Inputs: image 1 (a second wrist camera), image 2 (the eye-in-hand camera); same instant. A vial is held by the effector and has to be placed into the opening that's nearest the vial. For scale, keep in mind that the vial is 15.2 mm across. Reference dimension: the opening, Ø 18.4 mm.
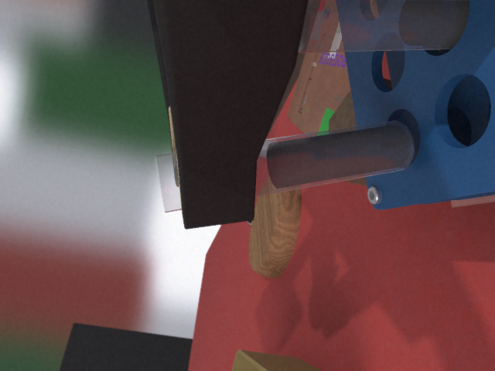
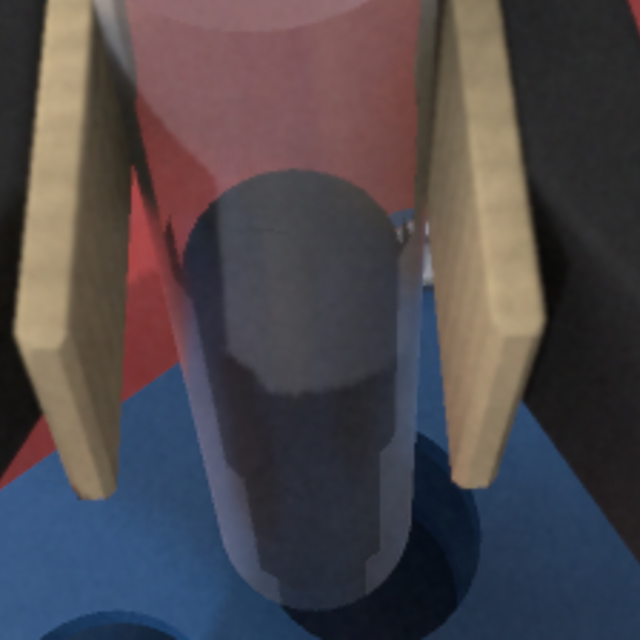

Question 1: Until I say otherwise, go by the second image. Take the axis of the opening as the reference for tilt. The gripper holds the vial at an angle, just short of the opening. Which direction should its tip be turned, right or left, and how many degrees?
Left, 3 degrees
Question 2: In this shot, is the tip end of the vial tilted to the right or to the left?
It's tilted to the right.
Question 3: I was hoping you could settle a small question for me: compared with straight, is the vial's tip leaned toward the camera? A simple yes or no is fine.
Yes
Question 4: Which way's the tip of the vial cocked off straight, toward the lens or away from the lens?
Toward
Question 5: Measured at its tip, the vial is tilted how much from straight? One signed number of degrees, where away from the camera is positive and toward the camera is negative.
-3°
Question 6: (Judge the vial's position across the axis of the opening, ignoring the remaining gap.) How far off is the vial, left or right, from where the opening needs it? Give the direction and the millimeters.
4 mm left
